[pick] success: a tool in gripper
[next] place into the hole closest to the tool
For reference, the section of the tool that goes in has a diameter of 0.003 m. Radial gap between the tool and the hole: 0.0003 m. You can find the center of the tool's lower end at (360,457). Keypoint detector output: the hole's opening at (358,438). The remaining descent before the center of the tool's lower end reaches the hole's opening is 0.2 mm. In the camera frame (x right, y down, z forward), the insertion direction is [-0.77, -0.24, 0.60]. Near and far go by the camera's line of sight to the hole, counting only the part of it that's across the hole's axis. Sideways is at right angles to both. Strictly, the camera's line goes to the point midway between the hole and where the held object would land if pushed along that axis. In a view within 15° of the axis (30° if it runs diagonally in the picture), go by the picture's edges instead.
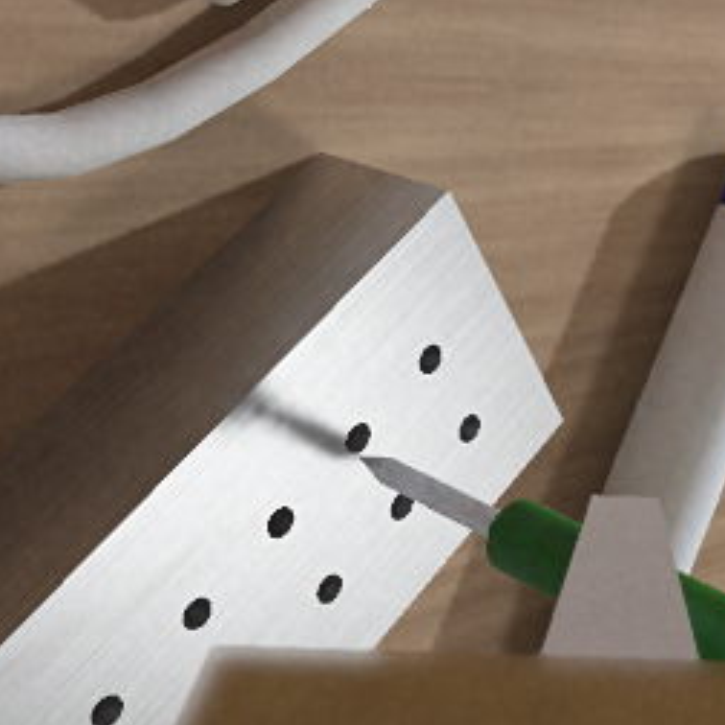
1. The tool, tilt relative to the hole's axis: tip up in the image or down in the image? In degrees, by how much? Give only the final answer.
Up, 1 degree

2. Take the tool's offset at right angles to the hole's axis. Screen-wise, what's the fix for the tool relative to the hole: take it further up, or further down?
Take it further up on the screen.

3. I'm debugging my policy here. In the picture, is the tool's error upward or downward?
Downward

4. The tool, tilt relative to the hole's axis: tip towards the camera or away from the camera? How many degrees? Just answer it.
Away, 2 degrees

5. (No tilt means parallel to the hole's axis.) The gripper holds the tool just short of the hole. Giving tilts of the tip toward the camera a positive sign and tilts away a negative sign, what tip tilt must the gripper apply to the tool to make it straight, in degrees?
+2°

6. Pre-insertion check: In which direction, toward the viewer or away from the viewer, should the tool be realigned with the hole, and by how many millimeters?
Toward the viewer, 1.5 mm

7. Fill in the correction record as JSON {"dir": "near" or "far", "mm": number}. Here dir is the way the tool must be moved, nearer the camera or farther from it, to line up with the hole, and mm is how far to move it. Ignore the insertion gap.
{"dir": "near", "mm": 1.5}
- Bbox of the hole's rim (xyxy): [345, 422, 370, 453]
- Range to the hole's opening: 16.7 cm
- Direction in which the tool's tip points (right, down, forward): [-0.74, -0.23, 0.63]
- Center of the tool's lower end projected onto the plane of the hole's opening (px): (359,456)
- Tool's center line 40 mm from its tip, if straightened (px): (642,592)
